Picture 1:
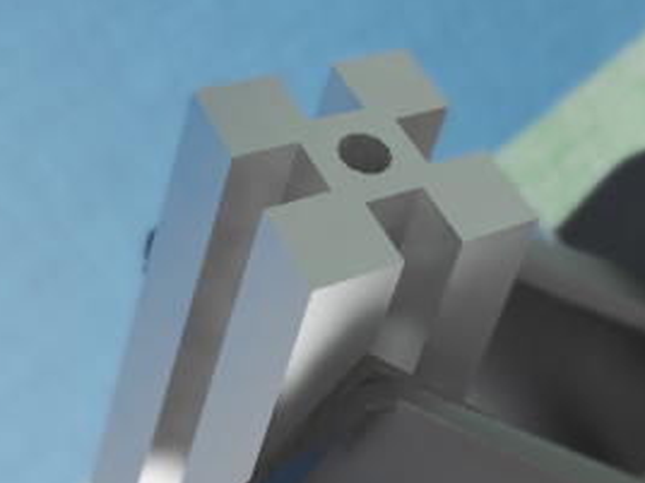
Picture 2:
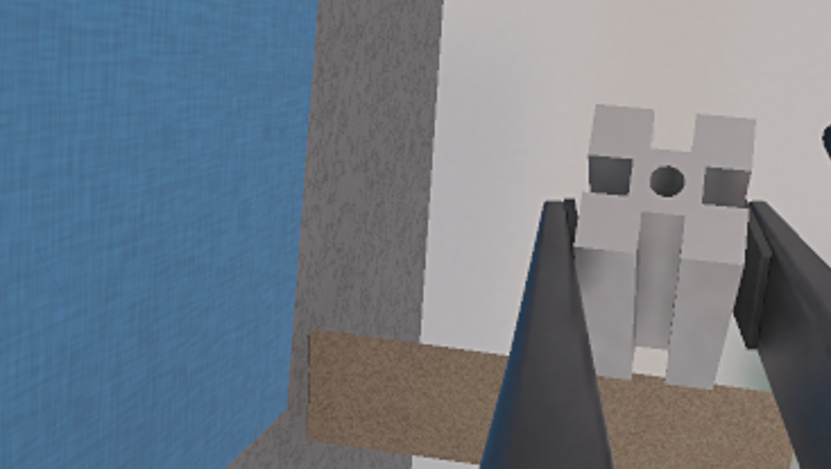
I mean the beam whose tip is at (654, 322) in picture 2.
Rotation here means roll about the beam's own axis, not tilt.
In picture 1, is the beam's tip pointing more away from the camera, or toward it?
toward
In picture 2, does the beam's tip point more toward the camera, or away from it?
away
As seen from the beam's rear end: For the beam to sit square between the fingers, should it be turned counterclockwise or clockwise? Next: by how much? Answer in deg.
counterclockwise, 10 degrees
